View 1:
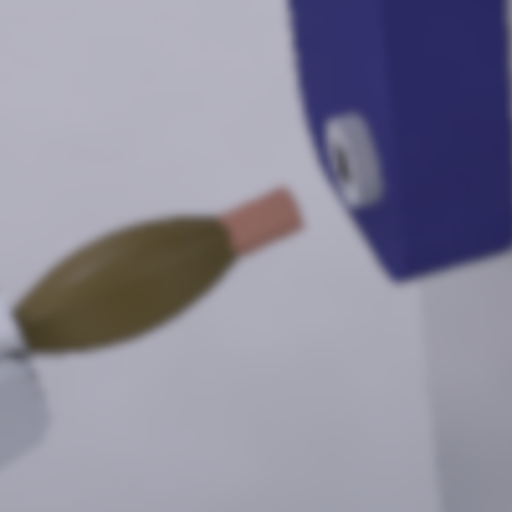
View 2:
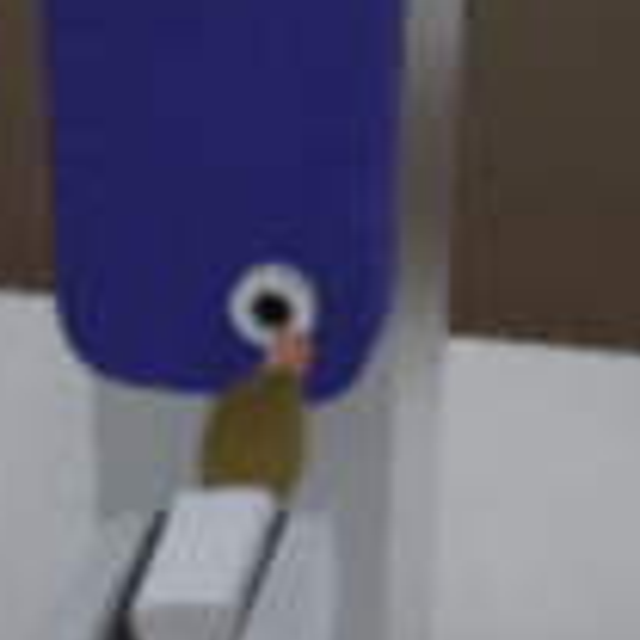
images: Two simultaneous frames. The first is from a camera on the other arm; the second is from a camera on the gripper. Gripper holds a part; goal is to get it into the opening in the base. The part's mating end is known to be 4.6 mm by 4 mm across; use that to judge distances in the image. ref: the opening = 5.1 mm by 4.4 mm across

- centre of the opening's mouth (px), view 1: (342, 163)
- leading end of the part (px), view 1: (295, 206)
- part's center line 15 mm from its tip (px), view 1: (152, 272)
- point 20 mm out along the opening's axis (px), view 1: (143, 217)
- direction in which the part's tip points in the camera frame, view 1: [0.87, -0.41, 0.26]
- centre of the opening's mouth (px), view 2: (271, 310)
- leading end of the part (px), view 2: (291, 344)
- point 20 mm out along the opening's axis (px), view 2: (219, 390)
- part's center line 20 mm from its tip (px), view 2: (250, 459)
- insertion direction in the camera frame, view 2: [0.03, -0.44, 0.90]
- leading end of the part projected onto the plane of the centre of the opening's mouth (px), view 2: (305, 322)
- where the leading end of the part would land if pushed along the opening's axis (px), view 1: (355, 190)
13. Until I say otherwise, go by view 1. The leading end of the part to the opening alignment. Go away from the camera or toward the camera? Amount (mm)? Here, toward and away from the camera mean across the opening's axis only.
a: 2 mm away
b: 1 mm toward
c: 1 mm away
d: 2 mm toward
a
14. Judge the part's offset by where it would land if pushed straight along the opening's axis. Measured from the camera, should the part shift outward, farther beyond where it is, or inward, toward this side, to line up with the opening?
Outward
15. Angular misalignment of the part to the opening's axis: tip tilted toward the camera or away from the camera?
toward
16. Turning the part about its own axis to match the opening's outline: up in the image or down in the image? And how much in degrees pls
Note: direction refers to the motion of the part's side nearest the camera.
Unclear from this view: probably between 9 deg up and 27 deg down. I'd look again from closer, or from another side.
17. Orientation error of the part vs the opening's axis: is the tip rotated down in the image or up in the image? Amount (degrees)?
up, 9 deg
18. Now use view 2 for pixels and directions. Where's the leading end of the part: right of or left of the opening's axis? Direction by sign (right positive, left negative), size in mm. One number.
+4
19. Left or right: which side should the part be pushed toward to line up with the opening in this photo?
left
